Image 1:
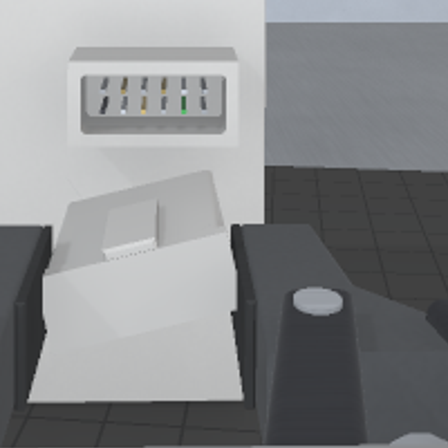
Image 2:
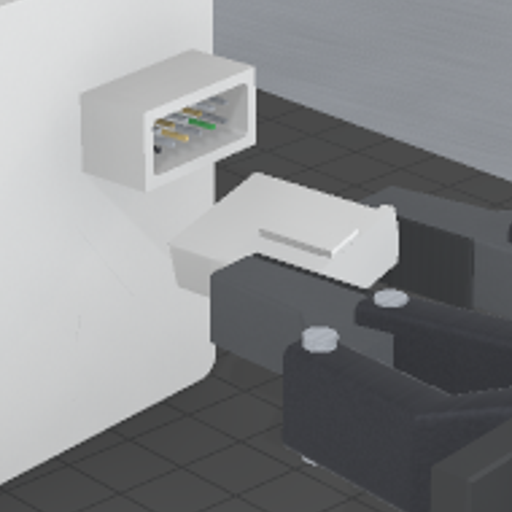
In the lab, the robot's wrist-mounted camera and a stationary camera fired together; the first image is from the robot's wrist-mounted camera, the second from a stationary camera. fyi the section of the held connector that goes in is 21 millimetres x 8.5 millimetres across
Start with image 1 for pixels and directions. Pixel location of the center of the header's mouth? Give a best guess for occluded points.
(153, 104)
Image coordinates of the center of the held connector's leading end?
(145, 214)
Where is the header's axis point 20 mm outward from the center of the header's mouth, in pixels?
(150, 142)
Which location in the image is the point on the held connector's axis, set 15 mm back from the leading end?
(142, 256)
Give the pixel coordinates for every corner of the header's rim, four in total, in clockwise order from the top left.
(80, 74), (226, 74), (226, 134), (80, 134)
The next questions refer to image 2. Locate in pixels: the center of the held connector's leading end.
(216, 228)
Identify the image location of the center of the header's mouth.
(201, 128)
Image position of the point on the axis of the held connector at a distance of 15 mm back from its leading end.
(294, 254)
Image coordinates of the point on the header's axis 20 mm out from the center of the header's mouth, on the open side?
(306, 160)
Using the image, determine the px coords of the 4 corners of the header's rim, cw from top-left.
(152, 121), (247, 81), (247, 135), (153, 177)
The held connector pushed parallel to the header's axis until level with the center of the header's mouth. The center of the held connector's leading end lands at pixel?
(198, 222)
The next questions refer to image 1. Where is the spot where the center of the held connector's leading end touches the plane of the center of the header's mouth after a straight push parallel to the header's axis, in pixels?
(146, 205)
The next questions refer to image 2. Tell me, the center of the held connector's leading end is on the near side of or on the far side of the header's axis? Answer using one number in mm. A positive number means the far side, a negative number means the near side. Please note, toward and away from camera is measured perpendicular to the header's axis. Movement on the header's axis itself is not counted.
6.2
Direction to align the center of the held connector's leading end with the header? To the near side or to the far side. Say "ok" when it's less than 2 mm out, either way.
near side
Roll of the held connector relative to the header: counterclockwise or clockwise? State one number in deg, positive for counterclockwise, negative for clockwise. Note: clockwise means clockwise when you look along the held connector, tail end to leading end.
13.6
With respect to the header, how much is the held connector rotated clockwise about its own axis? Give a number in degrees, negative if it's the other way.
-13.6
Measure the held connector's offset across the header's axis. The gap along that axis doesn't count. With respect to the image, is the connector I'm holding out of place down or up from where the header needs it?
down
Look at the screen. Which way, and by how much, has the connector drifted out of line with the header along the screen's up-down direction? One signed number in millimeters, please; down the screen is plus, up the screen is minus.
+13.4 mm
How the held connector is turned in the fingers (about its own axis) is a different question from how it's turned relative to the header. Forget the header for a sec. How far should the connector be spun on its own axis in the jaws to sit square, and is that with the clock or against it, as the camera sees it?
13.6 degrees with the clock
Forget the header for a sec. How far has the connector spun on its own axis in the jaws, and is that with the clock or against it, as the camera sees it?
13.6 degrees against the clock
